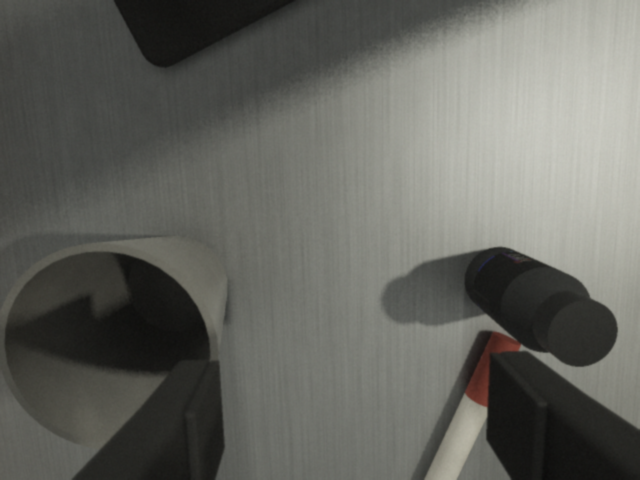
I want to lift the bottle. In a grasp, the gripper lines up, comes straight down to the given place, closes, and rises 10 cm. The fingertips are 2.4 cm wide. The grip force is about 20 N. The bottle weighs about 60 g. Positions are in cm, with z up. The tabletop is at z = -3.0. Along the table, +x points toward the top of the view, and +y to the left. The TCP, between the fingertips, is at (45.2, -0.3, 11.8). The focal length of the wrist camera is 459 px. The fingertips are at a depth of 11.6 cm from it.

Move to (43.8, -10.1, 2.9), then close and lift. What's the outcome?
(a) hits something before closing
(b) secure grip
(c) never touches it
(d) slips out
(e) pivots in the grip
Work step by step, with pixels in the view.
Open fingertips: (478, 327) and (625, 323)
Their height above the table: 5.9 cm
Way in: clear.
The fingers overlap it by 2.5 cm from their tips.
Width at the pads: 3.7 cm
Once gripped, the pads press on it about 25° from head-on.
Weight: about 60 g
Center of mass: (528, 298), 0.5 cm horizontally from the middle of where it's gripped
The pads can hold that.
Answer: b

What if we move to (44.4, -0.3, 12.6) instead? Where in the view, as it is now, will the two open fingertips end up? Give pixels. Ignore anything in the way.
(216, 455) and (498, 446)

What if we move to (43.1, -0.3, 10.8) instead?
(231, 456) and (469, 448)

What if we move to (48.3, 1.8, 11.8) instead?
(129, 288) and (409, 281)

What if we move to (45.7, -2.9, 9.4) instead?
(323, 348) and (543, 341)

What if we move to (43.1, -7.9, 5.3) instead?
(445, 367) and (610, 362)

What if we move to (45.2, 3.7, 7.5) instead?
(128, 340) and (325, 334)

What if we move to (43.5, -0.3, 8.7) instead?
(242, 405) and (448, 399)
